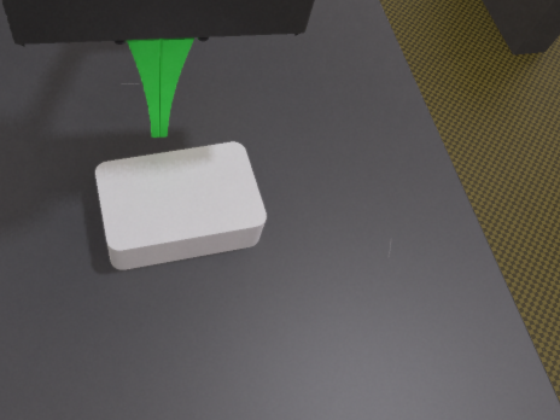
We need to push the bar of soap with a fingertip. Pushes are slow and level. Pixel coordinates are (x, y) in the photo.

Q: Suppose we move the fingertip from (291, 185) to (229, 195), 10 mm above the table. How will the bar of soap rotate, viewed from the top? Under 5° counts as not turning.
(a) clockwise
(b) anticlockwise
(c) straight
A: c

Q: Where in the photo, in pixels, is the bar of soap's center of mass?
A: (178, 204)

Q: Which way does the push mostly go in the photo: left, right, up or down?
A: left
